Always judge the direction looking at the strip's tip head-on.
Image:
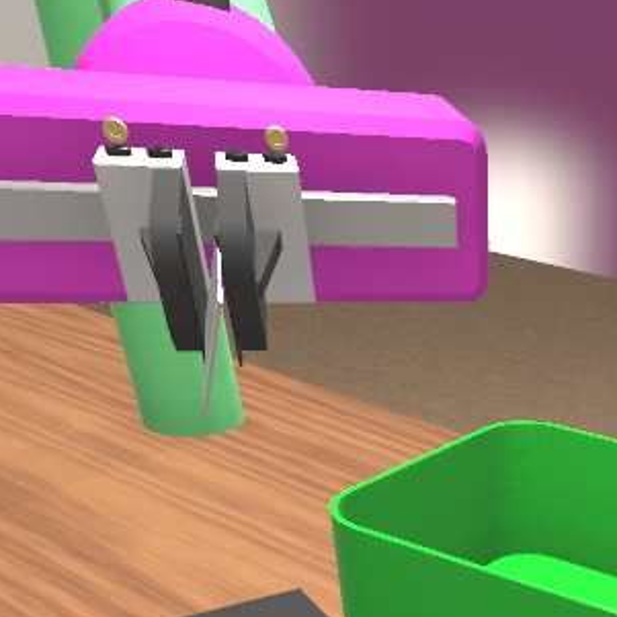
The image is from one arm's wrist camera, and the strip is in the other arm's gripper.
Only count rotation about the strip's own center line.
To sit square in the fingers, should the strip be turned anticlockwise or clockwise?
Anticlockwise

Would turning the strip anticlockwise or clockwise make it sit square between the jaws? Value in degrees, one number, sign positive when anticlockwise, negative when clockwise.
+18
